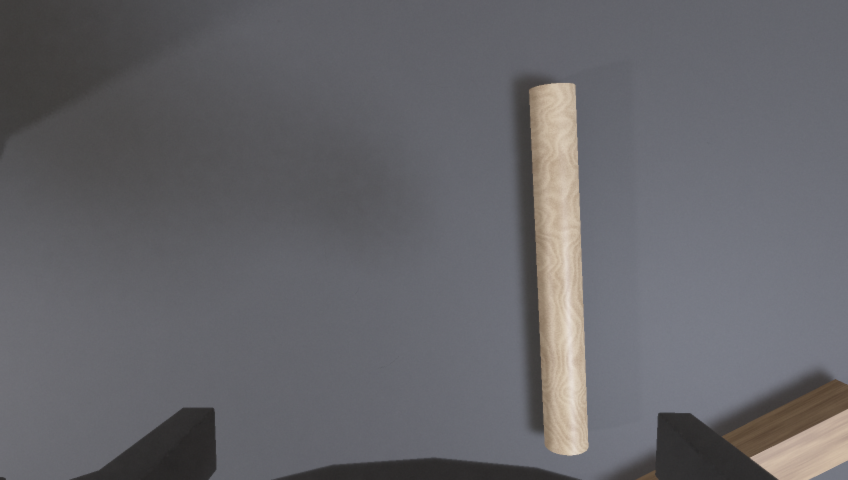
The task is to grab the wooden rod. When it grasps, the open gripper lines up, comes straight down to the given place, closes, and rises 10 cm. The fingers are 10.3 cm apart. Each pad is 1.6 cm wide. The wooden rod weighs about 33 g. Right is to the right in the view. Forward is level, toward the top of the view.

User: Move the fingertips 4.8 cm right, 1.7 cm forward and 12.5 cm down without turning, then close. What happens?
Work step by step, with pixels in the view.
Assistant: Open fingertips: [427, 280] and [648, 282]
Their height above the table: 1.1 cm
Way in: clear.
The fingers overlap it by 1.0 cm from their tips.
Width at the pads: 1.9 cm
Once gripped, the pads press on it about 5° from head-on.
Weight: about 33 g
Center of mass: [559, 271], 0.5 cm horizontally from the middle of where it's gripped
The pads can hold that.
Answer: It's held firmly, and lifts cleanly.

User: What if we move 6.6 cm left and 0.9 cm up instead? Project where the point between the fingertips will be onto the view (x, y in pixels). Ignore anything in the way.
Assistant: [135, 458]

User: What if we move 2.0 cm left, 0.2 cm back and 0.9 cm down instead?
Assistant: [356, 432]
